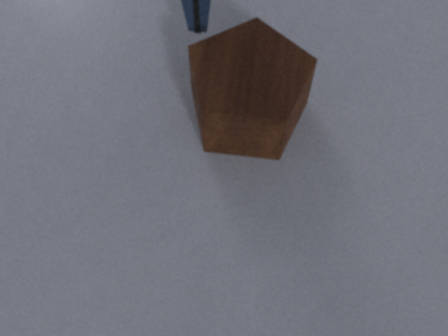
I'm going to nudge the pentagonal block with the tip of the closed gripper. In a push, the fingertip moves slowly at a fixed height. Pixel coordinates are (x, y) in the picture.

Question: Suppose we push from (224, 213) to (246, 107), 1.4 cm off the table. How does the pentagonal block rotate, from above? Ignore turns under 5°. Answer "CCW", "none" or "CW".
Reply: none
